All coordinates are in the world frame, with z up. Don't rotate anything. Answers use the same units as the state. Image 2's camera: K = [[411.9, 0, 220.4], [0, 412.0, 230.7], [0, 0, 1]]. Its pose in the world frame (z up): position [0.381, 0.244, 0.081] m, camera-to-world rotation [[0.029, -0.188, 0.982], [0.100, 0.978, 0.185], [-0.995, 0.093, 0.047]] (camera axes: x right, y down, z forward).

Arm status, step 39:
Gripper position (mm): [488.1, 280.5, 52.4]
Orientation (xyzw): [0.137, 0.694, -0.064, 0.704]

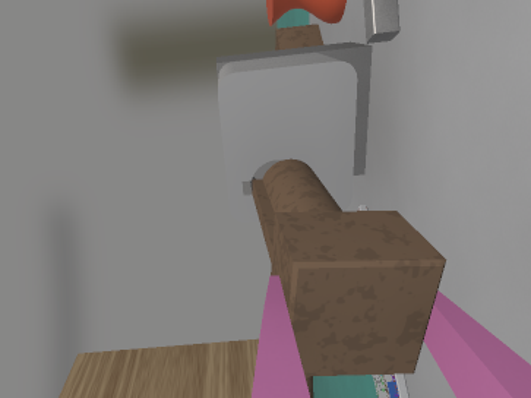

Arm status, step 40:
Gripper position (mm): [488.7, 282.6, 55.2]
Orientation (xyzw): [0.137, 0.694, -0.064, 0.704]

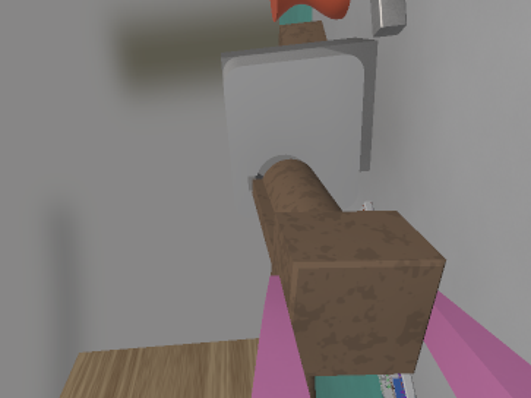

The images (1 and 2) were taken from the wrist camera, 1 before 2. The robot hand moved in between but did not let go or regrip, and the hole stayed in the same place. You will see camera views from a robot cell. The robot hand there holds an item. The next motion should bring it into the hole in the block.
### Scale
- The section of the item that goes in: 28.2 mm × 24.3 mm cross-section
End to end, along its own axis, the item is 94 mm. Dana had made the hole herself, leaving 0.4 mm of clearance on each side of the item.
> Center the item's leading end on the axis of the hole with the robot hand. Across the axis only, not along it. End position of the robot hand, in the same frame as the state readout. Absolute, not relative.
[489.6, 285.8, 55.7]
